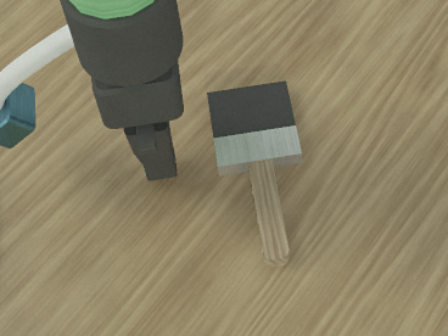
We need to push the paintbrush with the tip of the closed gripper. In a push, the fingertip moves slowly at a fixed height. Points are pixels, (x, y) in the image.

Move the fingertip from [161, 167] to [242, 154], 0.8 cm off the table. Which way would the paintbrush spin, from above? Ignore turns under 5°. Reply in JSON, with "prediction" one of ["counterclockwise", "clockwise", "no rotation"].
{"prediction": "no rotation"}
